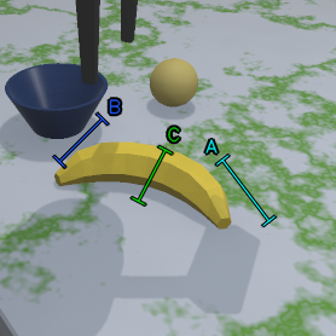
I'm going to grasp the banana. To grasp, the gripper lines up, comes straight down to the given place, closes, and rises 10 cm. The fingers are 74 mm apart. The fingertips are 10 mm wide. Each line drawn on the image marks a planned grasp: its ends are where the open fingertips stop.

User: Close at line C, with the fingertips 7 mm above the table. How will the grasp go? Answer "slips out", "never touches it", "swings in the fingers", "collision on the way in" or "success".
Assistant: success
